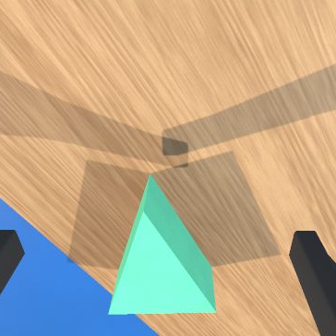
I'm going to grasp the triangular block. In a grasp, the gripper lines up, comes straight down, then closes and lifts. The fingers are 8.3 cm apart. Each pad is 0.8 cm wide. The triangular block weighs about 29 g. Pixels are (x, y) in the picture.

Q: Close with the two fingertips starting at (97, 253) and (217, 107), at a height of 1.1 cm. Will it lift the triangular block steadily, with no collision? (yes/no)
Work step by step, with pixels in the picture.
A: Way in: clear.
The fingers overlap it by 1.2 cm from their tips.
They only catch its edge, so the first finger pushes it aside.
Answer: no
